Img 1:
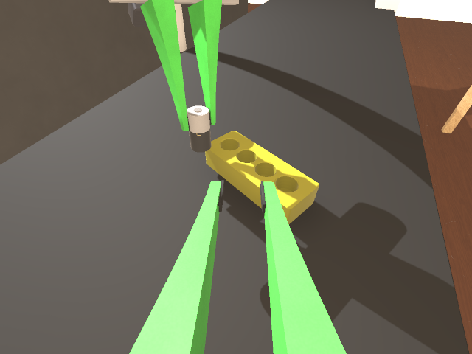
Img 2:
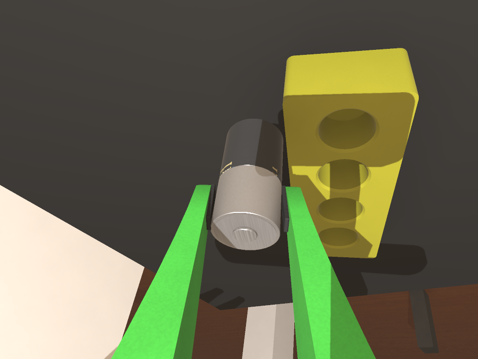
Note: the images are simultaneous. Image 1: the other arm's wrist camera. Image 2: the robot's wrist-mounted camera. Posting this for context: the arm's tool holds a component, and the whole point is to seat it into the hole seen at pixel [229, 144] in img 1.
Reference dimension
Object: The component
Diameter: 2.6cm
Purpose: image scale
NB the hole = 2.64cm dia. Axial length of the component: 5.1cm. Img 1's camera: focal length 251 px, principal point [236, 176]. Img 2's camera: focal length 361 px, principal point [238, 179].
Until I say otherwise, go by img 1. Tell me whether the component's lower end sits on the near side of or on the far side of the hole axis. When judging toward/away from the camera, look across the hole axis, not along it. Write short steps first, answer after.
Img 1: tip at [201, 146], hole at [229, 144]
Img 2: tip at [254, 140], hole at [346, 132]
Let g be the gap along the axis, d the offset away from img 1's camera, and s the offset to the right in img 1
s ≈ -38.2 mm
In img 1 it looks -3.0 mm out along the axis: 0.8 g + 0.6 d + 0.04 s = -3.0
In img 2 it looks -0.5 mm out along the axis: 0.7 g - 0.52 d + 0.48 s = -0.5
Solving: g = 11.9 mm, d = -18.3 mm
Answer: Near side

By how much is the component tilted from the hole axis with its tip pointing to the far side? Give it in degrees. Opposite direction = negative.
-3

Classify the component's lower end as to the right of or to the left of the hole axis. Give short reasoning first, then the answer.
Tip at [201, 146], hole at [229, 144]
Gap along the axis ≈ 11.9 mm
Pushed straight in, it lands at [201, 153]
Its miss has a component of 28.4 px left
Scale that way ≈ 0.74 px/mm
Offset = 28.4 / 0.74 = 38.4 mm
Answer: Left
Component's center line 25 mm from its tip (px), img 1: [199, 129]
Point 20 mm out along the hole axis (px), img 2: [348, 164]
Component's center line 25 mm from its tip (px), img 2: [250, 181]
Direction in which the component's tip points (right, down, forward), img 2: [0.10, -0.76, 0.64]
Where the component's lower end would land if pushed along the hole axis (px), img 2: [257, 122]
